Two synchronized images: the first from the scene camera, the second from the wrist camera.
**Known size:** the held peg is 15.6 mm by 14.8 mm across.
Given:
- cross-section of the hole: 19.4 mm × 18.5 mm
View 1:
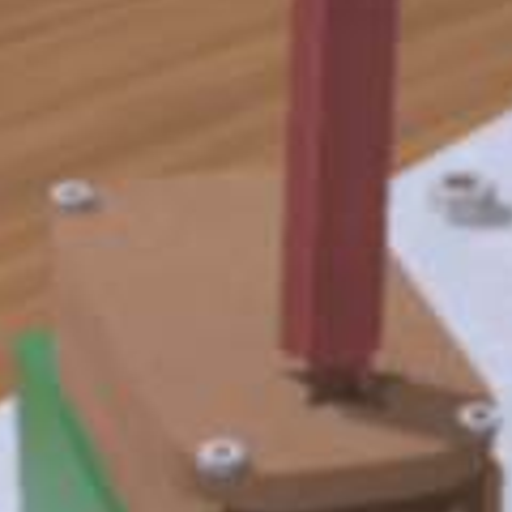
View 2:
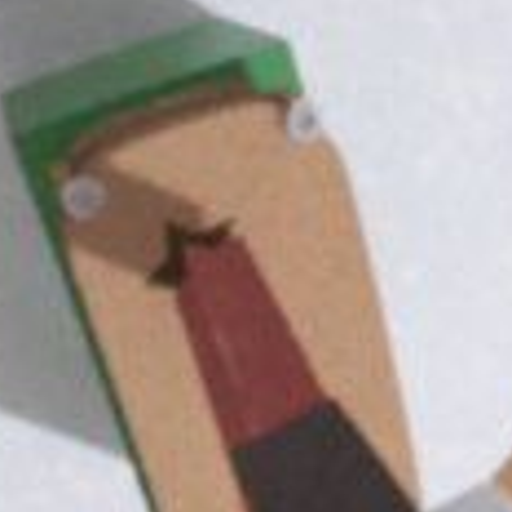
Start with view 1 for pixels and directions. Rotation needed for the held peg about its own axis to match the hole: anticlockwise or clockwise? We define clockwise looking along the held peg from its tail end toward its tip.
clockwise
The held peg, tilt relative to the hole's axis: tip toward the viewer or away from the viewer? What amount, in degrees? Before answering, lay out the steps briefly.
Tip at [332, 359]
50 mm back along its center line: [346, 37]
If it were straight, that would be at [335, 49]
The difference has a component of 13.7 px away from the viewer
At about 2.82 px/mm, that's 13.7 / 2.82 = 4.9 mm
Its tail end leans asin(4.9 / 50) = 6° that way, so its tip points toward the viewer
Answer: toward, 6°
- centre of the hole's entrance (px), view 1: [347, 383]
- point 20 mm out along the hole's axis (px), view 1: [348, 263]
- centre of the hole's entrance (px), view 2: [198, 265]
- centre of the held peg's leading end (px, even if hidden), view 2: [215, 272]
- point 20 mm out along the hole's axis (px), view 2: [223, 303]
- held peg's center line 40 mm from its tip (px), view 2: [266, 388]
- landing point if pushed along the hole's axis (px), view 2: [210, 265]
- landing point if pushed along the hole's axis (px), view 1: [332, 382]
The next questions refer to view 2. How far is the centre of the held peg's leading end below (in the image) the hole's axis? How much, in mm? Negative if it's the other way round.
0.1
